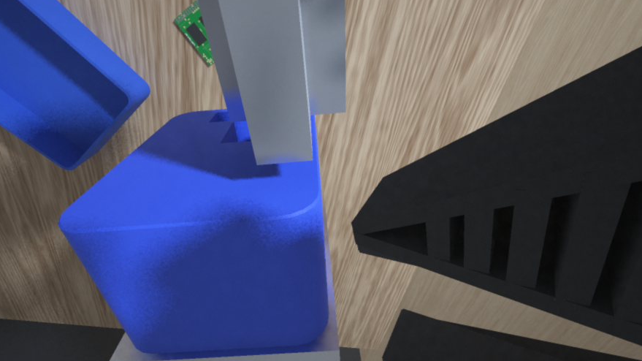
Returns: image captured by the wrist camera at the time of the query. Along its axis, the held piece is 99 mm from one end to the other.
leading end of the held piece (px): (287, 128)
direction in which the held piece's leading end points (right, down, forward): [0.08, 0.77, 0.63]

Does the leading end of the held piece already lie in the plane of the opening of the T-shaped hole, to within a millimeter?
no
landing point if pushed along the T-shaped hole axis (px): (290, 159)
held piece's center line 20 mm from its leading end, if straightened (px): (279, 61)

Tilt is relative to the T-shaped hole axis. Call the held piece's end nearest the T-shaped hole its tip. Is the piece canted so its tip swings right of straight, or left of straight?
Right

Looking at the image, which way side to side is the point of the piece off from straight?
Right

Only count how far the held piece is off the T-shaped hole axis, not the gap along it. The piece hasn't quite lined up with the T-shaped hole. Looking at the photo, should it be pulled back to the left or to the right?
It should be pulled back to the left.

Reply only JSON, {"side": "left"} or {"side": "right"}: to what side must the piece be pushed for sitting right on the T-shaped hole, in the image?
{"side": "left"}

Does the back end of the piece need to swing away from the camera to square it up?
Yes

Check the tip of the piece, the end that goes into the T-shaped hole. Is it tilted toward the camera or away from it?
Away from it

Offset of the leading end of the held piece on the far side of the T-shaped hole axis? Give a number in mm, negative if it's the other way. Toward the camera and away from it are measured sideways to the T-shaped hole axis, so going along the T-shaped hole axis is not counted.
-43.9
